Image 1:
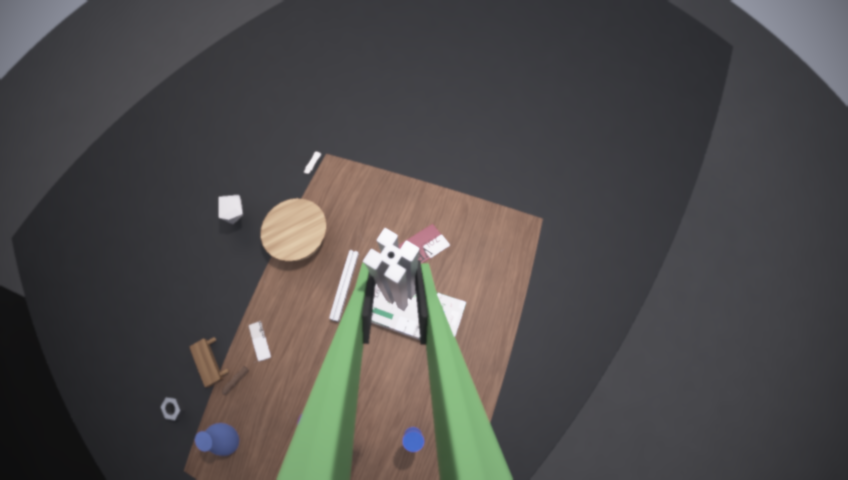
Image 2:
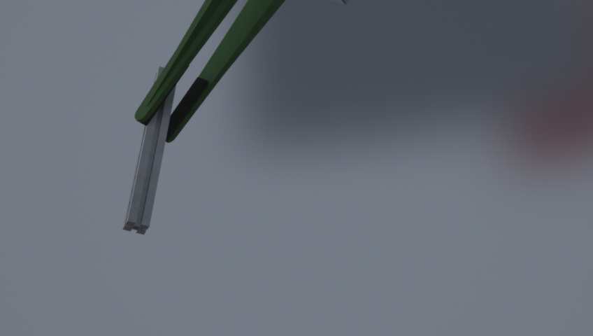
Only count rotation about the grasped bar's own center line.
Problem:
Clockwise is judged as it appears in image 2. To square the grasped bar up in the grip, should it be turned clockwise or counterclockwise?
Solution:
Clockwise
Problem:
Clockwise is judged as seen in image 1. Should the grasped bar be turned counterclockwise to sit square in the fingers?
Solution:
Yes
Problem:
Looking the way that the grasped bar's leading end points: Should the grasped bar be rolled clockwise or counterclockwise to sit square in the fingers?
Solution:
Counterclockwise
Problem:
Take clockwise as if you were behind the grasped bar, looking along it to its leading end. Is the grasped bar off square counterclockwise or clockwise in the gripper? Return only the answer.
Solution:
Clockwise
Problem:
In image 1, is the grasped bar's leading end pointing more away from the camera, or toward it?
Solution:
Away
